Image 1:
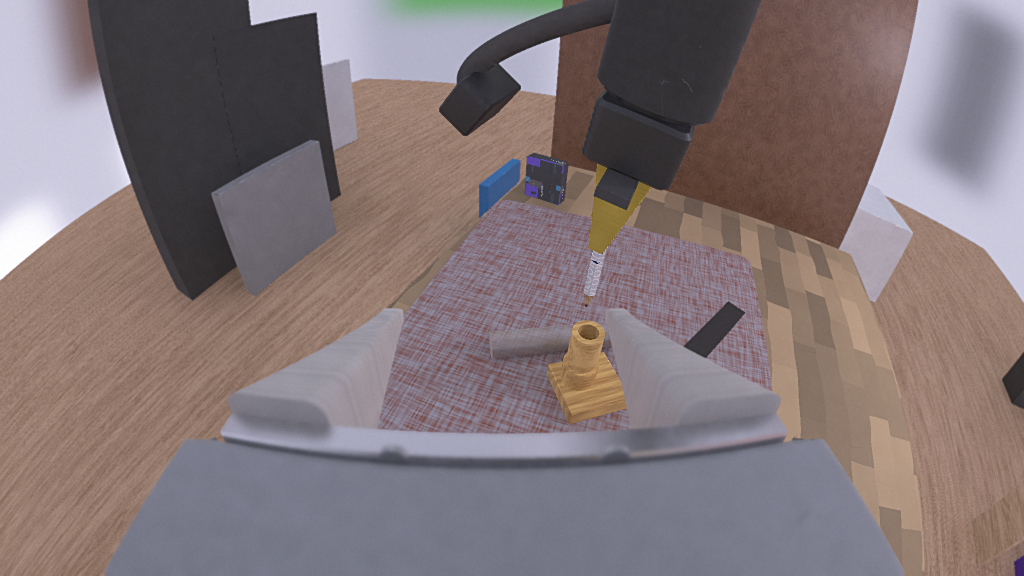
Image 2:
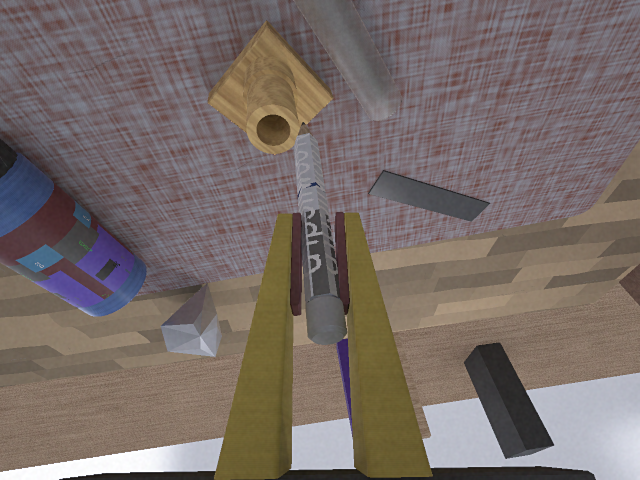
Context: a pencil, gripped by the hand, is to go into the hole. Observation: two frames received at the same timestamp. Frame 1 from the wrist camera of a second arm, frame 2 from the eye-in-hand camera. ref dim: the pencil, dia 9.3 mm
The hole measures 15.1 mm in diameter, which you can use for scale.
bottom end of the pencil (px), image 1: (585, 307)
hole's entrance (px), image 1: (588, 332)
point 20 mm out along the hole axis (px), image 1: (593, 311)
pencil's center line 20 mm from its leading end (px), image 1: (591, 286)
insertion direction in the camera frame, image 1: [-0.03, 0.77, 0.64]
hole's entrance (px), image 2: (273, 130)
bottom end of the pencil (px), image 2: (303, 122)
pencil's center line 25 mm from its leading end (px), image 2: (307, 159)
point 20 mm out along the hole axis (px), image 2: (275, 156)
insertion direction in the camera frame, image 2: [-0.13, -0.74, 0.65]
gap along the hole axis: 1.0 cm
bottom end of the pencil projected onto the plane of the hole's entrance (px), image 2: (300, 111)
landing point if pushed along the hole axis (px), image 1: (583, 317)
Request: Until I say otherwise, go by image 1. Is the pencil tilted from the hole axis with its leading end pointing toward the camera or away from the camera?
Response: away
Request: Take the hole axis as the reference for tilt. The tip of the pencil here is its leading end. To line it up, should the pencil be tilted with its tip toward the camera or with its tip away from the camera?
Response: Tilt it 3° with its tip toward the camera.
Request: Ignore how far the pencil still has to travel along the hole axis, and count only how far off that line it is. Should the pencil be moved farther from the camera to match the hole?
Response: No
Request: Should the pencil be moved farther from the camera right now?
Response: No
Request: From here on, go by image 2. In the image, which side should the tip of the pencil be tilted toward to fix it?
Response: Left
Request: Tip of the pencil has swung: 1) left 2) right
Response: 2
